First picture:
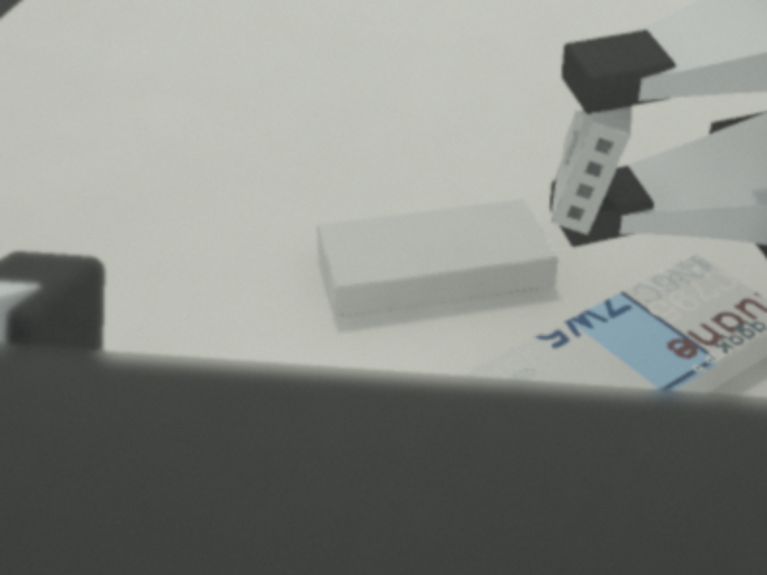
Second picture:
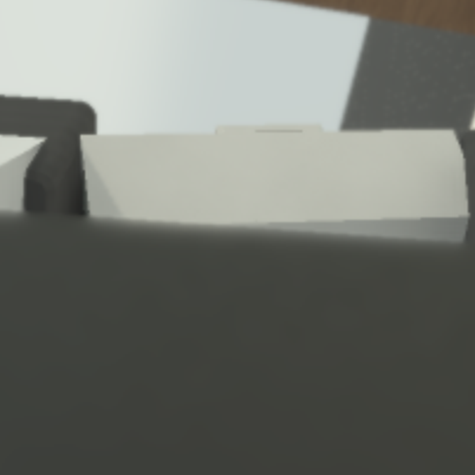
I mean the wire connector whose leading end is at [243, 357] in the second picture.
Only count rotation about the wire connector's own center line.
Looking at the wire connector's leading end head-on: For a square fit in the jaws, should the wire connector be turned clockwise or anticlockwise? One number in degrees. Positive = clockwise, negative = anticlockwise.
-14
